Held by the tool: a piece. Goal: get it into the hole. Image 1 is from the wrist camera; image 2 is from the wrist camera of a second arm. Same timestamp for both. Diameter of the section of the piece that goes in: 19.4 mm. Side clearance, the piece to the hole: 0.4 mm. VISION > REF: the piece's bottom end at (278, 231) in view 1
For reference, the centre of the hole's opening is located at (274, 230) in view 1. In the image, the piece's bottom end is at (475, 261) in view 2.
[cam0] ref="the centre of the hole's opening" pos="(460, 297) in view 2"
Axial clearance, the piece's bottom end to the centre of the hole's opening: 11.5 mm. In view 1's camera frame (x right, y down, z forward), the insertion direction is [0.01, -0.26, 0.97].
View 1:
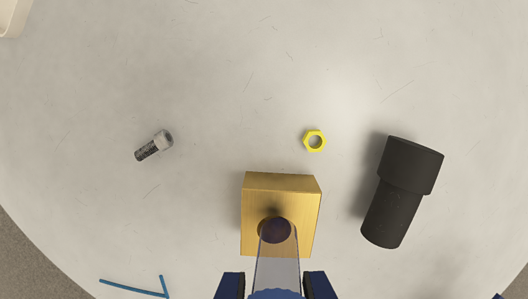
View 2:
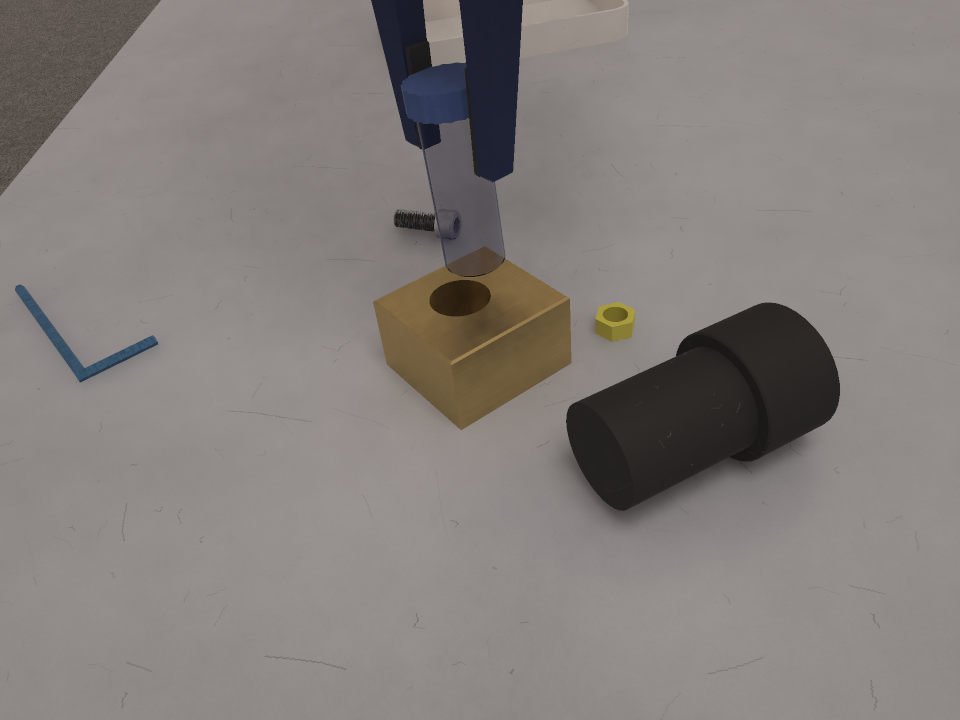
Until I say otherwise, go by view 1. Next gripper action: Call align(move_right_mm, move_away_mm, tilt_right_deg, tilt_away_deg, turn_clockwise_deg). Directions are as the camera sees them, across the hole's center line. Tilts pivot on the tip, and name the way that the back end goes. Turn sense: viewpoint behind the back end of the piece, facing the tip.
align(-2.5, 6.4, 3, -1, 0)
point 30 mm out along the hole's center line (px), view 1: (275, 263)
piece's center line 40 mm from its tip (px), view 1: (276, 287)
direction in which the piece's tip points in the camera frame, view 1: [0.07, -0.27, 0.96]
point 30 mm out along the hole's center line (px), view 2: (449, 216)
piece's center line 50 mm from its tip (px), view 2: (449, 109)
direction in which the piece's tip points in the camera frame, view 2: [0.14, 0.77, 0.62]
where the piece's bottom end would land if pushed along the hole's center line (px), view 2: (479, 291)
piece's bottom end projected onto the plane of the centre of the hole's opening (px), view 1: (277, 220)
